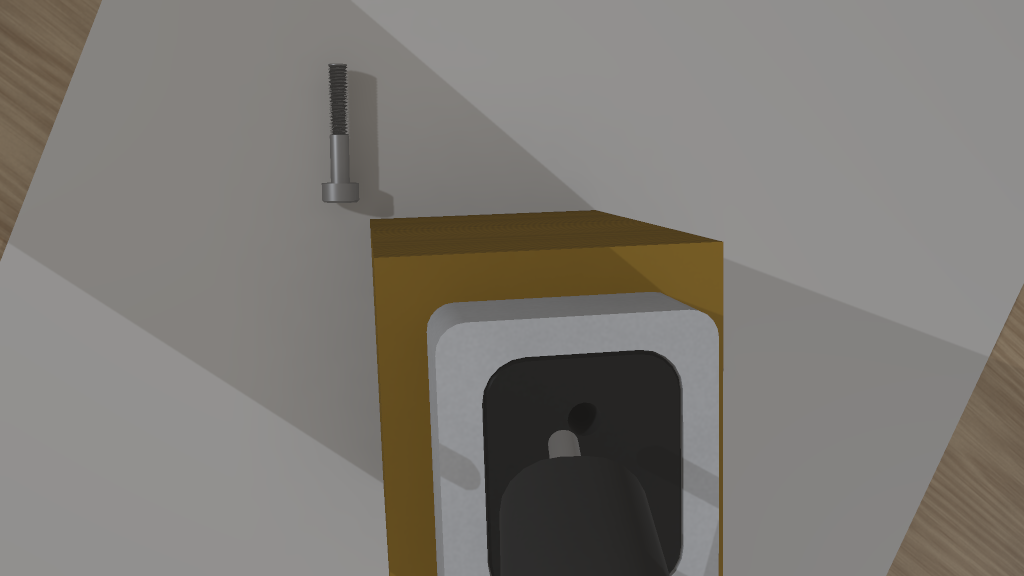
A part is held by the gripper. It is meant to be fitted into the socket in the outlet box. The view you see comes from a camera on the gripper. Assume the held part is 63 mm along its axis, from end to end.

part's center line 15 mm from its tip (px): [571, 559]
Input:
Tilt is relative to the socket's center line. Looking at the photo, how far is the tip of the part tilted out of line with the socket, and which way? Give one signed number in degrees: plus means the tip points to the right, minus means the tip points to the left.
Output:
7.3°
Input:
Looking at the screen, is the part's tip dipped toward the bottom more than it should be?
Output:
No
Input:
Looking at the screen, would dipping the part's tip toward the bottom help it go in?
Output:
Yes
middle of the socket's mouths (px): [585, 477]
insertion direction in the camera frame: [-0.15, -0.14, 0.98]
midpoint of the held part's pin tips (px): [563, 499]
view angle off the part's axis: 31.6°
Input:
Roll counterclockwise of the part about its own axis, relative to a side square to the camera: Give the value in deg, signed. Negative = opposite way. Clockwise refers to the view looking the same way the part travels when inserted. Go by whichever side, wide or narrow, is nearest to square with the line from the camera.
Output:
-6.6
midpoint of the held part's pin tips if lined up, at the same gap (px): [600, 498]
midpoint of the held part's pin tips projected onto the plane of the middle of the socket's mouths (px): [550, 477]
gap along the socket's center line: 0.0097 m
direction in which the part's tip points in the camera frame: [-0.02, -0.32, 0.95]
